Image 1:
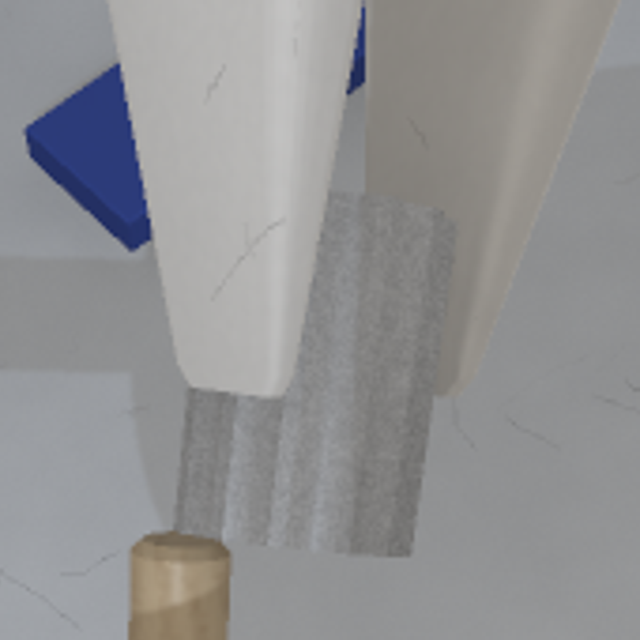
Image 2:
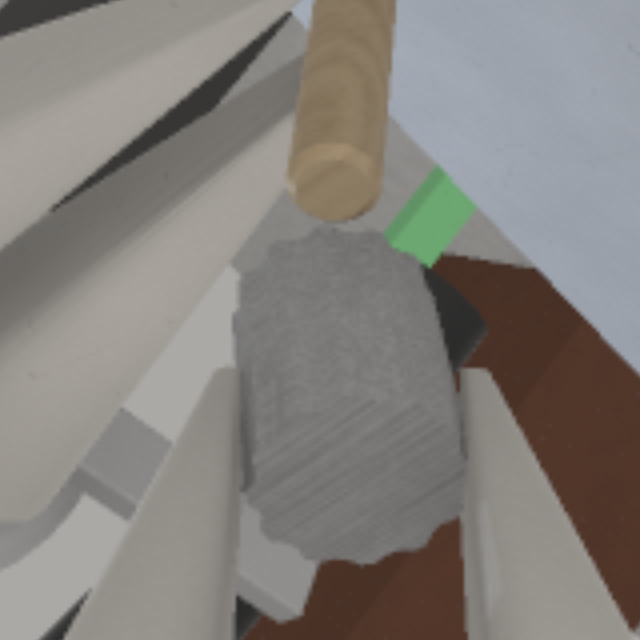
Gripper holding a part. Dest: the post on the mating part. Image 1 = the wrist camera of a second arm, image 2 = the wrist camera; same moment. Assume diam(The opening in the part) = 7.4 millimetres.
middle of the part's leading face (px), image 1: (291, 543)
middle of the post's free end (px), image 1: (181, 539)
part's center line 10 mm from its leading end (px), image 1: (310, 381)
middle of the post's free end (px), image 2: (333, 189)
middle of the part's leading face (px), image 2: (332, 309)
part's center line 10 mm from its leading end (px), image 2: (345, 391)
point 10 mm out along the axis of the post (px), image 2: (323, 275)
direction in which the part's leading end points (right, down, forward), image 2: [-0.12, -0.62, 0.77]
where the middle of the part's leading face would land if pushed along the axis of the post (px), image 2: (334, 297)
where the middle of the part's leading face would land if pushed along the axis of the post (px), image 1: (290, 565)

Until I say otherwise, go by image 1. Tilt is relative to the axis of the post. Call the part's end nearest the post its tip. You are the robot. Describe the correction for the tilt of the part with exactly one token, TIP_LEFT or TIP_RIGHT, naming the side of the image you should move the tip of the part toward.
TIP_RIGHT

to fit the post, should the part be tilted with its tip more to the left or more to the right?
right

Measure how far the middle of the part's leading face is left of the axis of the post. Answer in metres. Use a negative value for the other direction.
-0.0074

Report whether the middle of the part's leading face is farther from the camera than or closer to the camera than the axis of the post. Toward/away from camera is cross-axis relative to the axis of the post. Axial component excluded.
closer

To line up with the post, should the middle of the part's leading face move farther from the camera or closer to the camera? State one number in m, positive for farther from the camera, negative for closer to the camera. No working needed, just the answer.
+0.0070

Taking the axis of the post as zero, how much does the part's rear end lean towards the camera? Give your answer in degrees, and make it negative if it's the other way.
-9

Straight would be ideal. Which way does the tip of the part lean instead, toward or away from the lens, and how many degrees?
Toward the lens, 9°
